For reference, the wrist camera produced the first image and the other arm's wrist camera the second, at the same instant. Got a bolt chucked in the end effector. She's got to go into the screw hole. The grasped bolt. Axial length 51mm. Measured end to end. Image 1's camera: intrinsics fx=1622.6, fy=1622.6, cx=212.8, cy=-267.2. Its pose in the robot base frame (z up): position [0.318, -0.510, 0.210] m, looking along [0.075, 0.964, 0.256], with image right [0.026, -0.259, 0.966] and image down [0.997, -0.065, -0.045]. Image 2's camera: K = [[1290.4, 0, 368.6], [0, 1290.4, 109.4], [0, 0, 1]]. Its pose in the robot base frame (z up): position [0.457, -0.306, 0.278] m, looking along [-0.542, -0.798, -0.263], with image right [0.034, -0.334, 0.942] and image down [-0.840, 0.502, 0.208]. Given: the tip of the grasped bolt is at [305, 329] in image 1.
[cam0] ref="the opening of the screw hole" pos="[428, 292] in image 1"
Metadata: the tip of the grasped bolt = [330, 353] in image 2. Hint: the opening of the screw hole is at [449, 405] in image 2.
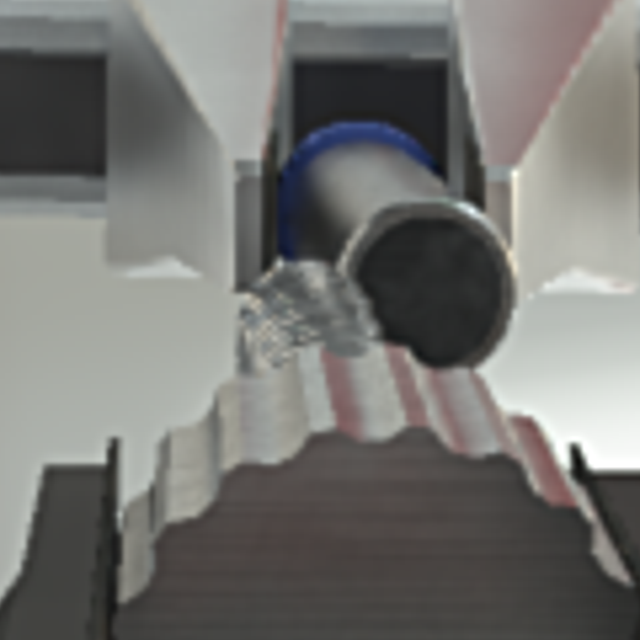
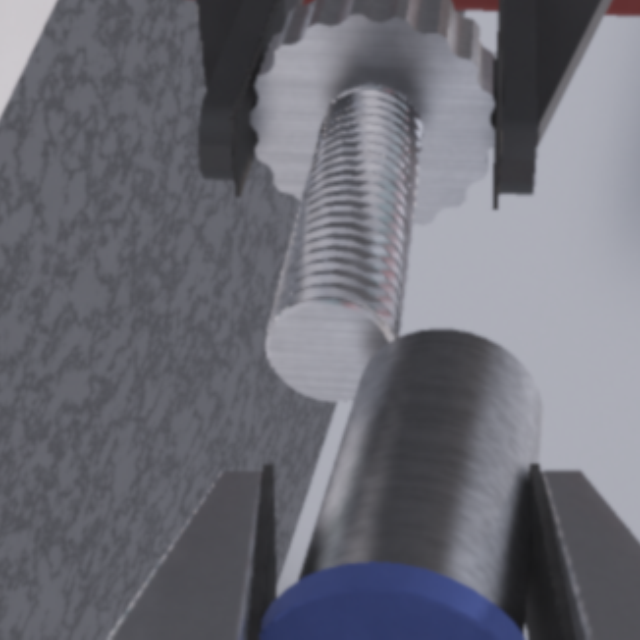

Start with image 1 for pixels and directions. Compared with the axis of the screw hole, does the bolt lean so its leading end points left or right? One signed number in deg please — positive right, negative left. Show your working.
Leading end at [305, 329]
30 mm back along its center line: [340, 503]
If it were straight, that would be at [377, 461]
The difference has a component of 37.4 px left
At about 15.25 px/mm, that's 37.4 / 15.25 = 2.5 mm
Its tail end leans asin(2.5 / 30) = 5° that way, so its leading end points right
Answer: +5

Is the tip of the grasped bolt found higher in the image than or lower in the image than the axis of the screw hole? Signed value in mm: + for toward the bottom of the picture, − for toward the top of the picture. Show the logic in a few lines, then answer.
Leading end at [305, 329], screw hole at [428, 292]
Gap along the axis ≈ 2.3 mm
Pushed straight in, it lands at [301, 321]
Its miss has a component of 25.8 px toward the bottom of the picture
Scale that way ≈ 12.07 px/mm
Offset = 25.8 / 12.07 = 2.1 mm
Answer: +2.1

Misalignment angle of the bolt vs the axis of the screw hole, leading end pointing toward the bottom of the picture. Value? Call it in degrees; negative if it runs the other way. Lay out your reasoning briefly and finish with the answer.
Leading end at [305, 329]
30 mm back along its center line: [340, 503]
If it were straight, that would be at [377, 461]
The difference has a component of 42.3 px toward the bottom of the picture
At about 15.98 px/mm, that's 42.3 / 15.98 = 2.6 mm
Its tail end leans asin(2.6 / 30) = 5° that way, so its leading end points toward the top of the picture
Answer: -5
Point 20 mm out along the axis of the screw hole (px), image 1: [491, 364]
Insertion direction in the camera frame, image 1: [-0.10, 0.08, 0.99]
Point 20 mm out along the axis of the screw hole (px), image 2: [473, 284]
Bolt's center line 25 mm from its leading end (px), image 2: [359, 200]
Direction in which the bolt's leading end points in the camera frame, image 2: [-0.10, 0.48, -0.87]
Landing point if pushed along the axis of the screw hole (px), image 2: [324, 369]
